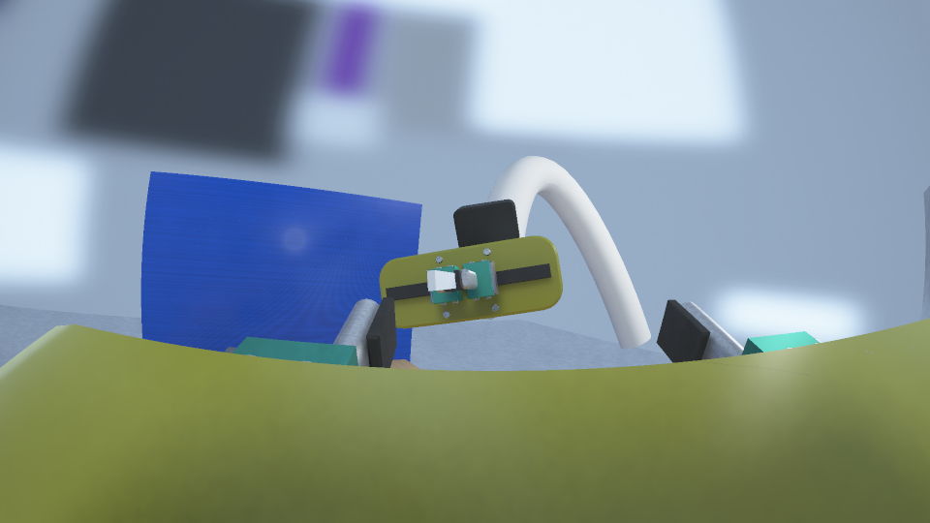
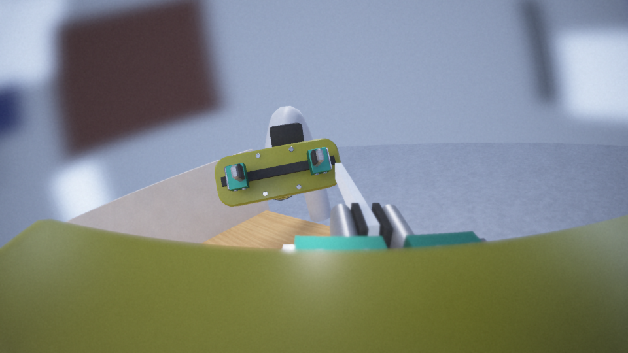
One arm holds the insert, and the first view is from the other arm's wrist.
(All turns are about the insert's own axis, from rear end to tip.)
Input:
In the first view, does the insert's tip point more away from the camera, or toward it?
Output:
toward
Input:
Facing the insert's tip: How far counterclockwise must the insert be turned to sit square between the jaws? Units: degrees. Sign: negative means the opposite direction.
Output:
4.9
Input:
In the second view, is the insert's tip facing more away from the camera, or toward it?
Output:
away
